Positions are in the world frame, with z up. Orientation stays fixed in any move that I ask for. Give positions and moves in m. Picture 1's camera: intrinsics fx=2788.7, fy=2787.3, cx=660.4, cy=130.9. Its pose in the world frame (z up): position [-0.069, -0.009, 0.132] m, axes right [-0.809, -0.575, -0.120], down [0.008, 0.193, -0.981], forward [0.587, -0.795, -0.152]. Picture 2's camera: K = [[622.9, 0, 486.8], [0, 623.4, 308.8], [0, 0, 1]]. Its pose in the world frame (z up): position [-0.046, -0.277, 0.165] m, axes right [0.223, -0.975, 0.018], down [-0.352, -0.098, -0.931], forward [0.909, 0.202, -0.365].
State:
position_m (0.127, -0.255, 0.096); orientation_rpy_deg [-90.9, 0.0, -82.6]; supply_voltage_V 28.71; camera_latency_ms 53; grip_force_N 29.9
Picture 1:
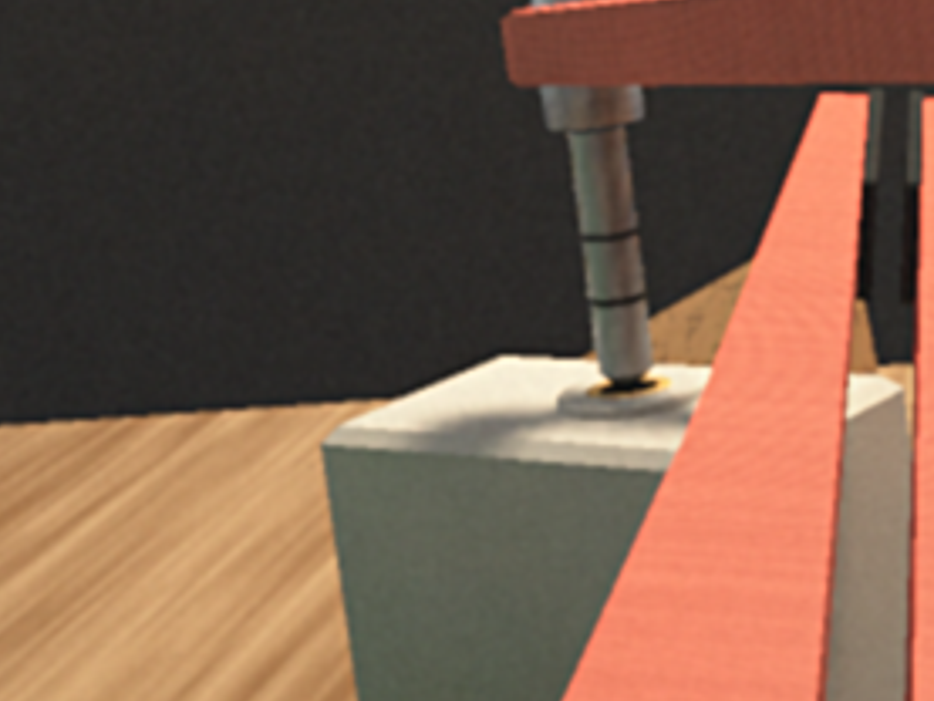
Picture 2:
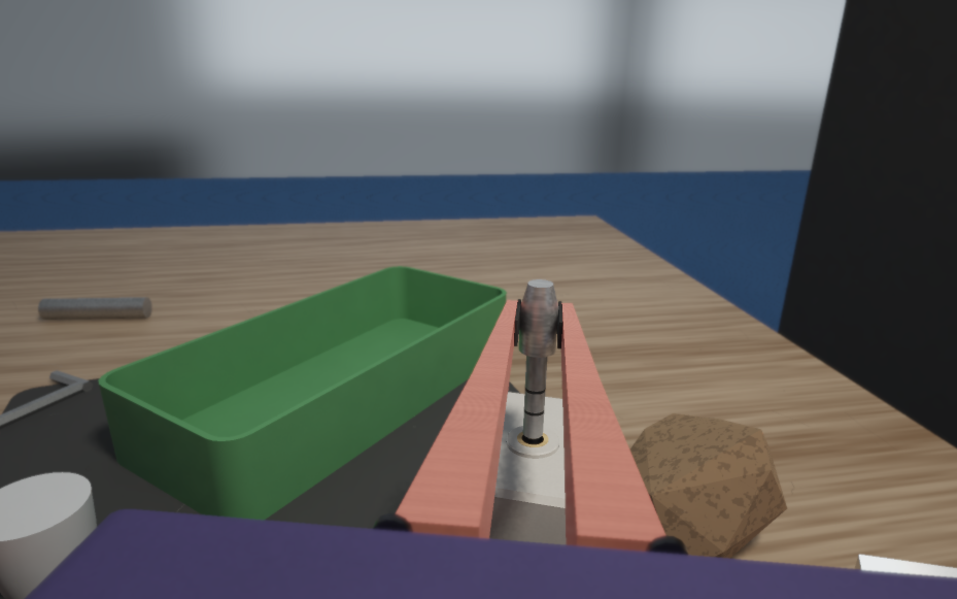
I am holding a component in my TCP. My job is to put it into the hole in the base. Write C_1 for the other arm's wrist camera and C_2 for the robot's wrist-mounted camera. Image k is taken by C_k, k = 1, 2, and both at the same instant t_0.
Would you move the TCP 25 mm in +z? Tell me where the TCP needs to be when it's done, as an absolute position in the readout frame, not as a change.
(0.127, -0.255, 0.121)
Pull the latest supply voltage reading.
28.71 V
